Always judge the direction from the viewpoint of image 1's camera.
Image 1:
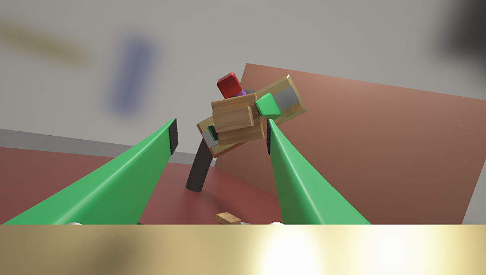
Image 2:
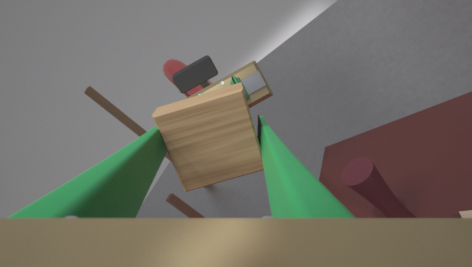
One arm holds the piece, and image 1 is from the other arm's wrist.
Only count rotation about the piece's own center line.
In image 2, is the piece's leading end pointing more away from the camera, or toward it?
Away
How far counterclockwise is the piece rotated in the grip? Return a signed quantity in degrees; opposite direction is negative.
-16
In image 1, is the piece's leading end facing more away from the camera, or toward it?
Toward
